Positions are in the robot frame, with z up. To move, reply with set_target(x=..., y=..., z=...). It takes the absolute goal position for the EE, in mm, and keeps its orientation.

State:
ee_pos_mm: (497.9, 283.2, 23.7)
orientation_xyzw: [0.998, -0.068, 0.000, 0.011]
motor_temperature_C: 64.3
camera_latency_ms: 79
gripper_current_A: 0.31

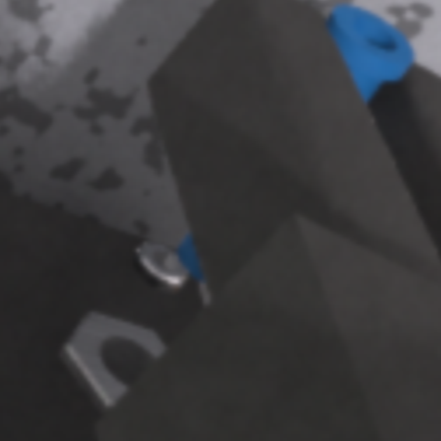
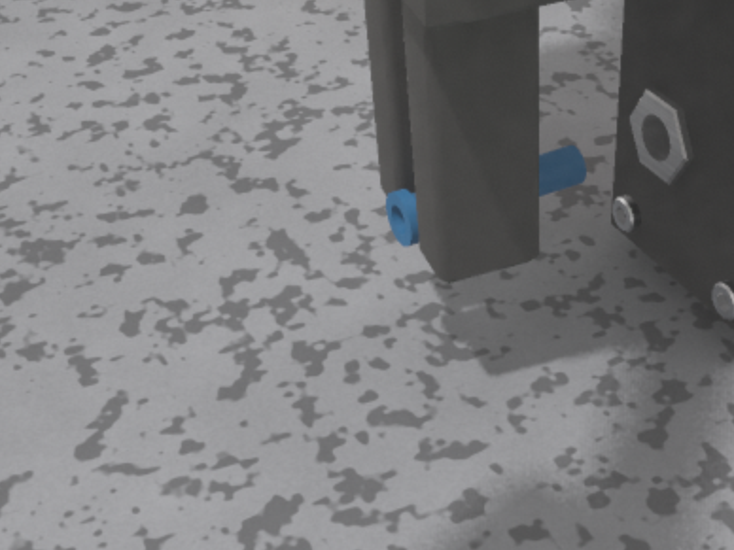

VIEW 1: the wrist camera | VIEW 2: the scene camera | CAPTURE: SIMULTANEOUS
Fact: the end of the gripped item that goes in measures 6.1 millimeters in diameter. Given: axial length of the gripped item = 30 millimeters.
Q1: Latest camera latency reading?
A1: 79 ms

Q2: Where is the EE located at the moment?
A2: (497.9, 283.2, 23.7)
